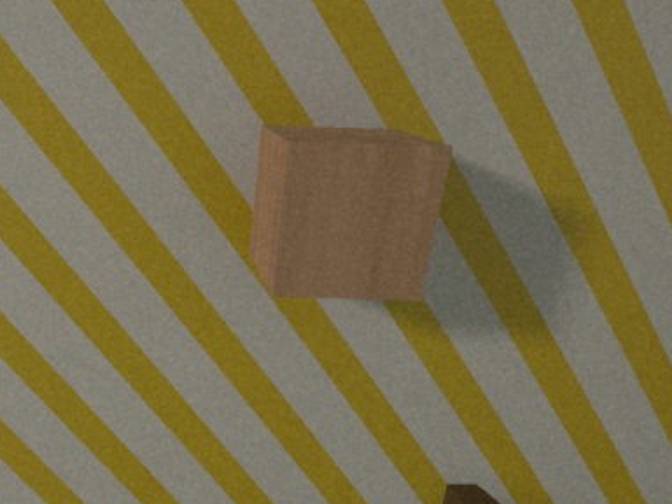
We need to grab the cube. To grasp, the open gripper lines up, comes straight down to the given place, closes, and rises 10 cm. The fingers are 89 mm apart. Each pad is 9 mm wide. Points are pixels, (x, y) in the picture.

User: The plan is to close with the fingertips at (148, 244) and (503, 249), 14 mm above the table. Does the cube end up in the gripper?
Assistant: Yes
